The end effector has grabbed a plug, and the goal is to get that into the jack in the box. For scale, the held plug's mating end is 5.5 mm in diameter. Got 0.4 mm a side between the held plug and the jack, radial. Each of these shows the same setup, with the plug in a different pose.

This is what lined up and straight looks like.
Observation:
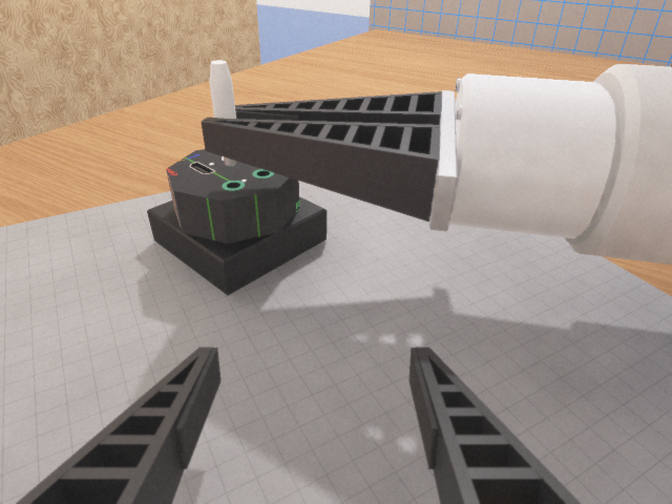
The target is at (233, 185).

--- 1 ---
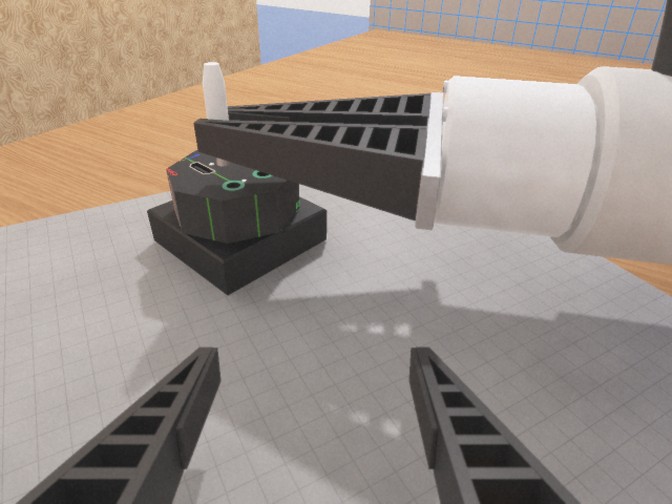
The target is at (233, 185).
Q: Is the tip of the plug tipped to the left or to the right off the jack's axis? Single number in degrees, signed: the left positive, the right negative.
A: 1
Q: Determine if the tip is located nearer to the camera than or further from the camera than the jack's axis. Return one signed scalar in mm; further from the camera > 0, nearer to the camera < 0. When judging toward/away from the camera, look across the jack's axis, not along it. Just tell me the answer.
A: 3.5

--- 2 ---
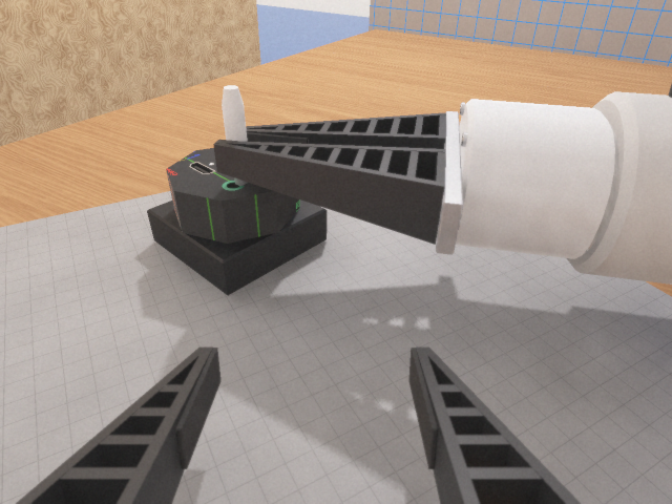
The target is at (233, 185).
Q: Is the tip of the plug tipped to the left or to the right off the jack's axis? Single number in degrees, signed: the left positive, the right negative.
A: 0

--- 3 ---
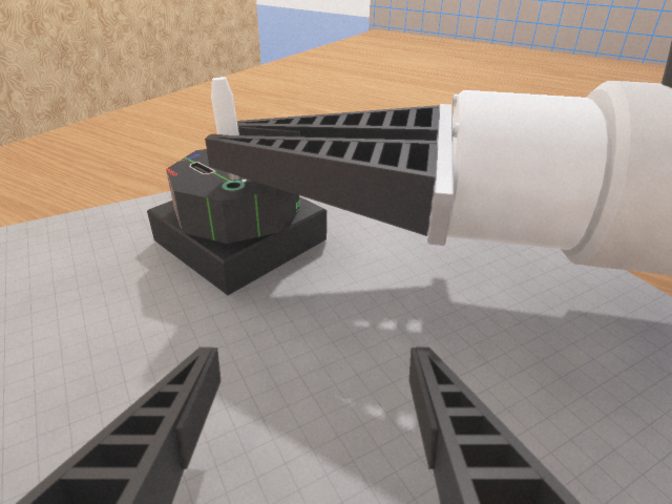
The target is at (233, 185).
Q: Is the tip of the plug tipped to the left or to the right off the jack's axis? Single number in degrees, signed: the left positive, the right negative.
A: -2
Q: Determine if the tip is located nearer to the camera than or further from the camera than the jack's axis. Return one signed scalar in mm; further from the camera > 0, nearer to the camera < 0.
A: -0.6

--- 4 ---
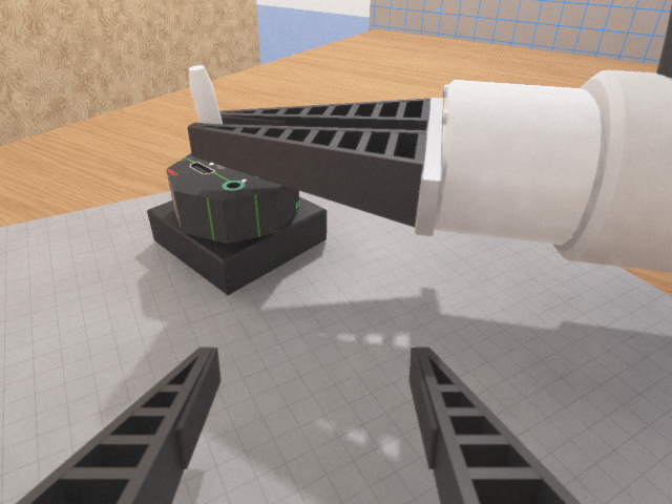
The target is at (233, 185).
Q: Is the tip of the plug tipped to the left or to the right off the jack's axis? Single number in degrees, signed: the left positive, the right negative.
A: -7

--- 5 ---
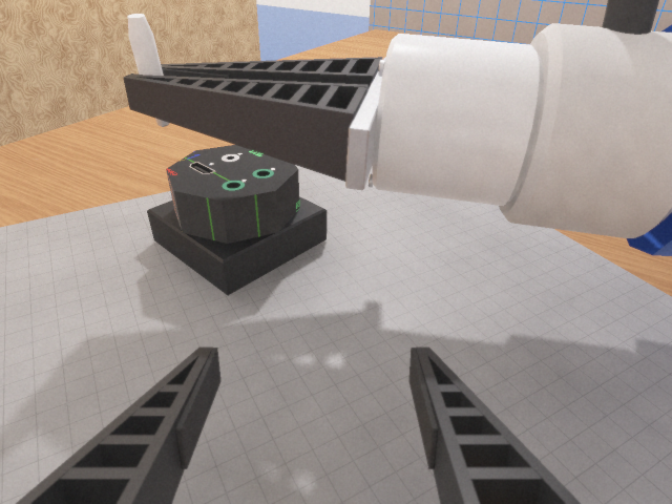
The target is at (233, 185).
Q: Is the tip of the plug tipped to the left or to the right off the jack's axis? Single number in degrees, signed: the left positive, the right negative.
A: -3
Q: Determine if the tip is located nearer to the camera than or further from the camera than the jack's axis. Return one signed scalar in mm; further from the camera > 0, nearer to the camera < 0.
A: 11.5

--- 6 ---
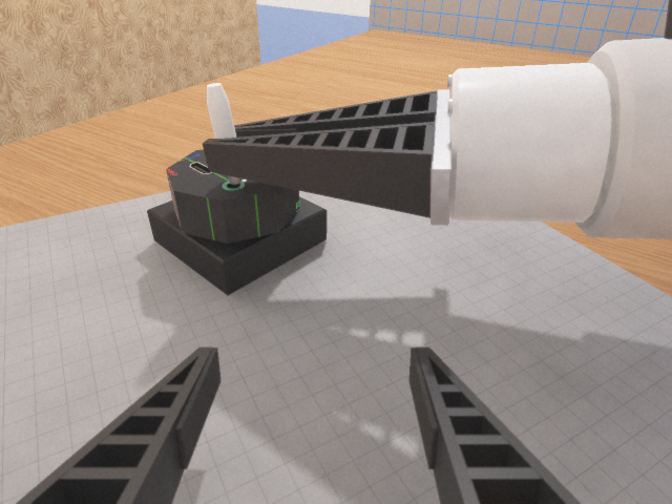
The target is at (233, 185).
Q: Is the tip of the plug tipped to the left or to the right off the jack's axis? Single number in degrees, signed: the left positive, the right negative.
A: -5
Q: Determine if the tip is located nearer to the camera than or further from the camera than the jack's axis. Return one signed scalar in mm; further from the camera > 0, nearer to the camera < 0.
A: -0.7

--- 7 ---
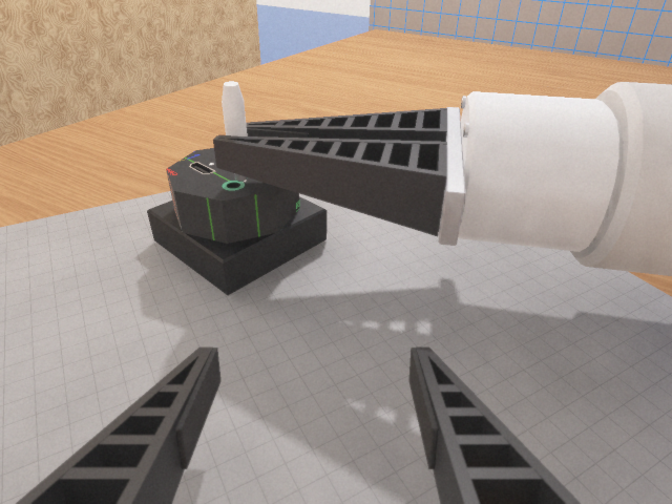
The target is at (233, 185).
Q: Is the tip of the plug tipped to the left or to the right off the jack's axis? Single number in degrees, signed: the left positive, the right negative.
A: 0
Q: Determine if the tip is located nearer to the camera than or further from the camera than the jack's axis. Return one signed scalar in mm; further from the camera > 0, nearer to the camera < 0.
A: 0.5
